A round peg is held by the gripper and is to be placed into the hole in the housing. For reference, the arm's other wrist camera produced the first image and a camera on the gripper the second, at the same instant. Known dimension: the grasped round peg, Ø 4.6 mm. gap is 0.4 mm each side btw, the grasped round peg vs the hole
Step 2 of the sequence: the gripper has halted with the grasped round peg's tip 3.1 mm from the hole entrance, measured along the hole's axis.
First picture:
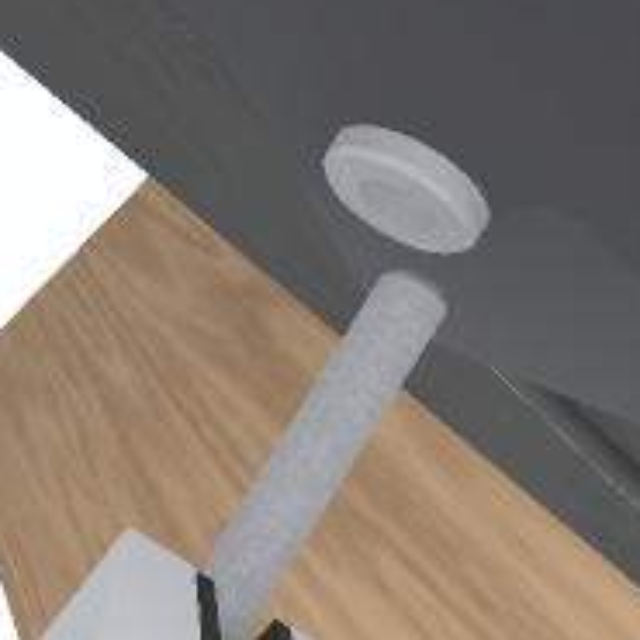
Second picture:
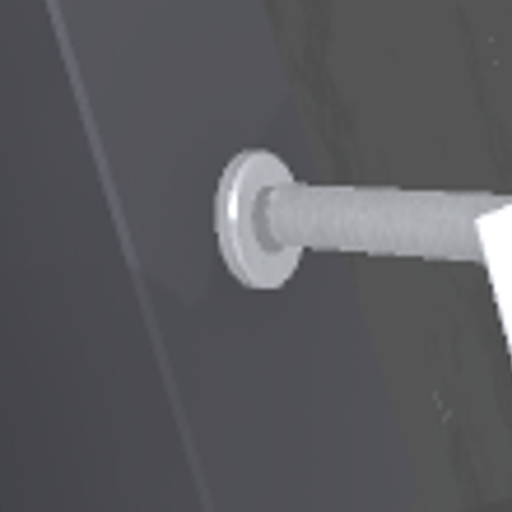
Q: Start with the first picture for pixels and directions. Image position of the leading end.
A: (419, 284)
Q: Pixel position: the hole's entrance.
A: (395, 206)
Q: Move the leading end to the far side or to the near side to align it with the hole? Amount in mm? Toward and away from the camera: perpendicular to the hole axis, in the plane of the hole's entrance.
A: 0.5 mm to the near side
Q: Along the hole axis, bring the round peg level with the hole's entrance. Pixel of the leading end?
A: (447, 240)
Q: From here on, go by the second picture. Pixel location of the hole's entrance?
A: (271, 219)
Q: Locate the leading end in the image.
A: (275, 213)
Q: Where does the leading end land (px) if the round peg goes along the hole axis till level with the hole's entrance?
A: (244, 211)
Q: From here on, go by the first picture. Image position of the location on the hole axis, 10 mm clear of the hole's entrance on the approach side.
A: (308, 348)
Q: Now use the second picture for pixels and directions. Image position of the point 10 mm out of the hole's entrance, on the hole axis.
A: (376, 227)
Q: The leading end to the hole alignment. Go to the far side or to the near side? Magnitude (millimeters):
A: 3.8 mm to the far side
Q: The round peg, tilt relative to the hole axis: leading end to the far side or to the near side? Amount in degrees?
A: 0 degrees
